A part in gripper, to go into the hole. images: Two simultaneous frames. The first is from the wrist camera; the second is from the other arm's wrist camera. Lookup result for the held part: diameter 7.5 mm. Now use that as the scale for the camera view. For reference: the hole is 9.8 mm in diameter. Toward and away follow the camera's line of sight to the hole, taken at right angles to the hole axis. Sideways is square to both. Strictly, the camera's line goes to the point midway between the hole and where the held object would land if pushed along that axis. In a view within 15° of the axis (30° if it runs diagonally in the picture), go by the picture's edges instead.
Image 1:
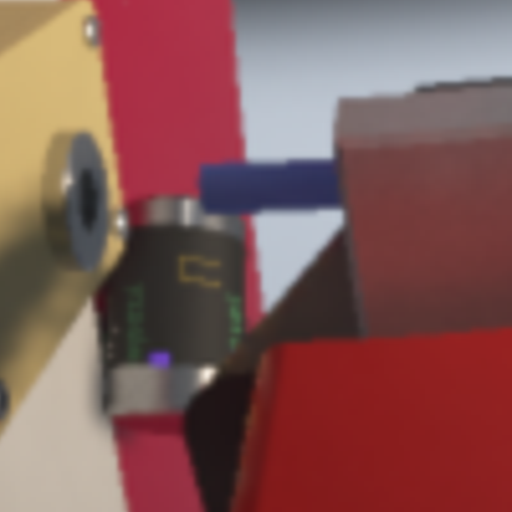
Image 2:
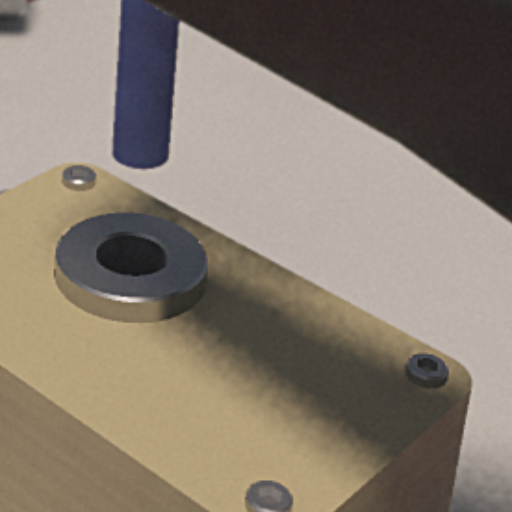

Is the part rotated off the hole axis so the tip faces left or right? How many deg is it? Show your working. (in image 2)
Tip at (140, 154)
20 mm back along its center line: (150, 16)
If it were straight, that would be at (150, 16)
The difference has a component of 0.0 px right
At about 7.96 px/mm, that's 0.0 / 7.96 = 0.0 mm
Its back end leans asin(0.0 / 20) = 0° that way
Answer: 0 deg
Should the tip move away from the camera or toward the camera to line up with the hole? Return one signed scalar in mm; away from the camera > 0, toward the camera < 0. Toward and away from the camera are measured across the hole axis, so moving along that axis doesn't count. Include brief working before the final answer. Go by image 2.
Image 2: tip at (140, 154), hole at (131, 253)
Image 1: tip at (204, 189), hole at (90, 200)
Let g be the gap along the axis, d the offset away from image 2's camera, and s the offset to the right in image 2
s ≈ 0.2 mm
In image 2 it looks 12.8 mm out along the axis: 0.83 g + 0.56 d = 12.8
In image 1 it looks -1.5 mm across the axis (down is positive): 0.5 d + 0.87 s = -1.5
Solving: g = 17.7 mm, d = -3.3 mm
Answer: 3.3
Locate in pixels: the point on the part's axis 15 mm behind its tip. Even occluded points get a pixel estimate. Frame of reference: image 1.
(310, 185)
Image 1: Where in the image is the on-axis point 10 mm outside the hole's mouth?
(156, 200)
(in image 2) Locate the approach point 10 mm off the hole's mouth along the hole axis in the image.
(136, 191)
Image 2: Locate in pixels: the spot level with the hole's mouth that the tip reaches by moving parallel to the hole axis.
(132, 267)
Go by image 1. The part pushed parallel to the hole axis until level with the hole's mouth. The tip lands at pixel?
(83, 190)
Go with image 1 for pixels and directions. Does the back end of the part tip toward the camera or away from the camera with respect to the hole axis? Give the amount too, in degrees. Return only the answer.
0 deg
